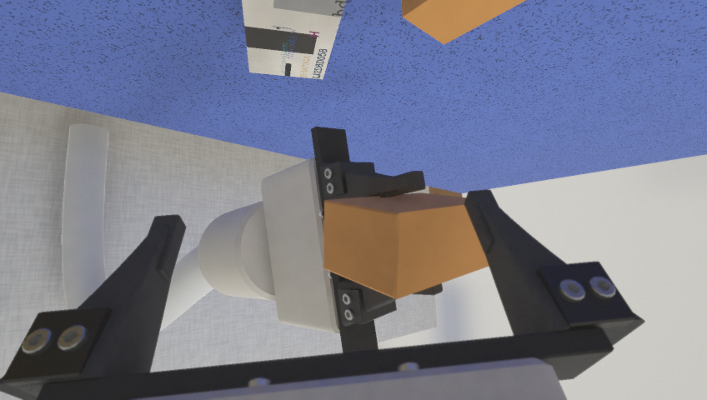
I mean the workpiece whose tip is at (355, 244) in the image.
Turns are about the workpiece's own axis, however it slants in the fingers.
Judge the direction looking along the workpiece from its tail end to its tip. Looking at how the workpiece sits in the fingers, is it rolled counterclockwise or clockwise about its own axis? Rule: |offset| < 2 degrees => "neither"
counterclockwise
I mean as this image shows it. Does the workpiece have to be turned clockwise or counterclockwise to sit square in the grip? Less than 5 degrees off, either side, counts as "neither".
counterclockwise
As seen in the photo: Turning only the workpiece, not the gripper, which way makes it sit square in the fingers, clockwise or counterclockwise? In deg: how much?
15 degrees counterclockwise
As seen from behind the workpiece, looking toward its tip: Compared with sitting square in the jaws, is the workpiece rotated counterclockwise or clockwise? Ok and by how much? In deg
15 degrees counterclockwise
